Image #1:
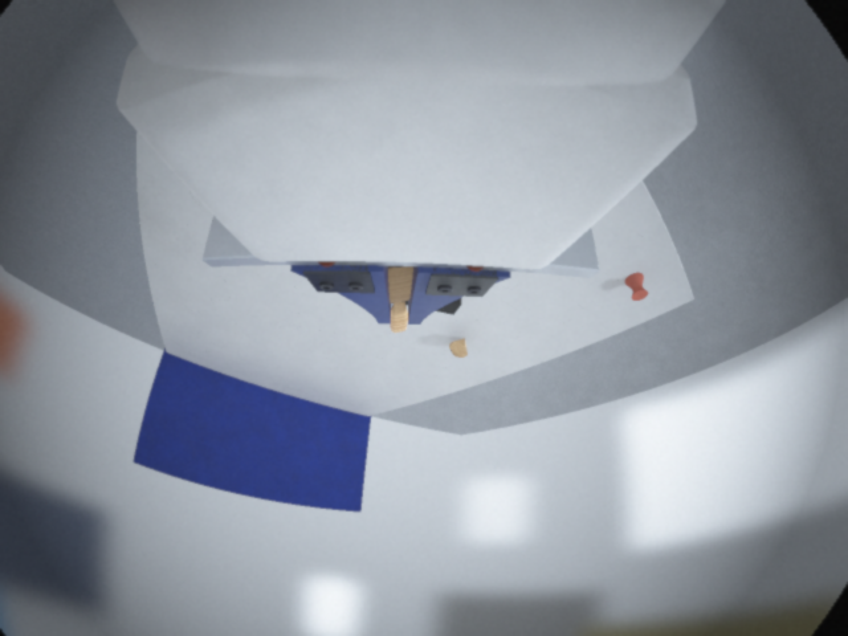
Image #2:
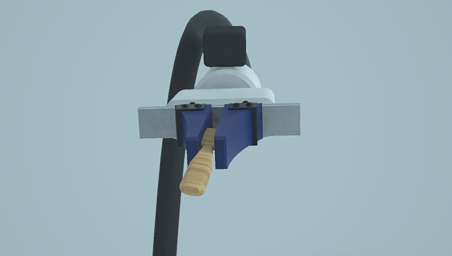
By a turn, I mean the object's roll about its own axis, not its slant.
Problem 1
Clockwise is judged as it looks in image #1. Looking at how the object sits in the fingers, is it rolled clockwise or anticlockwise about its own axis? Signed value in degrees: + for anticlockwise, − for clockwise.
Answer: +13

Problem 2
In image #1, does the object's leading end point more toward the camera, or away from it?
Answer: away
